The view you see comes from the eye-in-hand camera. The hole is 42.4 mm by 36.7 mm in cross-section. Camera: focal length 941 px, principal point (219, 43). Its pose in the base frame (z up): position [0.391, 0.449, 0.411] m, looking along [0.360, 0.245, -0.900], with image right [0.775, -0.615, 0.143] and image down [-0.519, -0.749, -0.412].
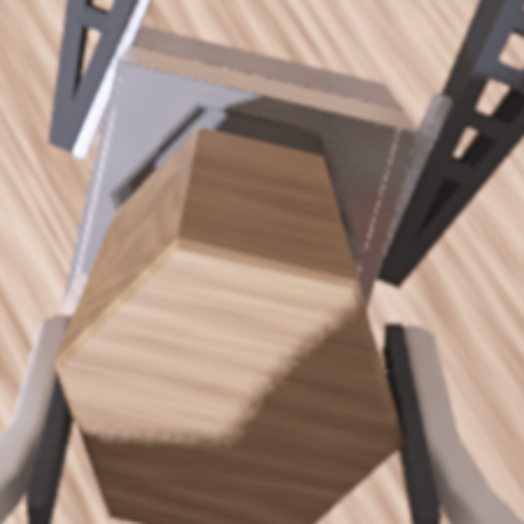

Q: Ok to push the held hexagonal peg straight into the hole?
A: Yes. It's lined up and straight, so push it straight in.
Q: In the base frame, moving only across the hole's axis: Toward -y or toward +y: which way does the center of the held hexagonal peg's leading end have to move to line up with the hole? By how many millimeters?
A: -y, 0.1 mm
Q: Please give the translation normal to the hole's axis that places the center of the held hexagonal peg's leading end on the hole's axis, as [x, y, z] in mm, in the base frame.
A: [-0.1, -0.1, -0.1]
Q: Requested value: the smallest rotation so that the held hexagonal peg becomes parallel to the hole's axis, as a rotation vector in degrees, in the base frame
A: [0, 0, 0]
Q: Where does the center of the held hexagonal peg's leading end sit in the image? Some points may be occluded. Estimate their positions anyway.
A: (235, 241)
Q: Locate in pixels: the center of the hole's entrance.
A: (235, 223)
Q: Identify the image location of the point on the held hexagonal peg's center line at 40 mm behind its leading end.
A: (231, 365)
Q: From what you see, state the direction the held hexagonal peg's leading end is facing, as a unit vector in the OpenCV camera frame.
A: [0.03, -0.17, 0.99]
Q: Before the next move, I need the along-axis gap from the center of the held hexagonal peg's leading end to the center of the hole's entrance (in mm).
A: 8.5 mm
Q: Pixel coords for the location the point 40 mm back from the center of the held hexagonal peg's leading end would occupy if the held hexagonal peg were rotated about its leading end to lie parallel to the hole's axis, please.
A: (231, 365)
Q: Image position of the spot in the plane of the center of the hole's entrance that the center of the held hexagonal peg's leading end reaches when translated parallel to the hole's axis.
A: (235, 223)
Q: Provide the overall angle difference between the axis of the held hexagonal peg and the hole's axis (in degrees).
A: 0 degrees
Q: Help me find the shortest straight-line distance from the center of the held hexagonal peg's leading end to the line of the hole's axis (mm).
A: 0.1 mm
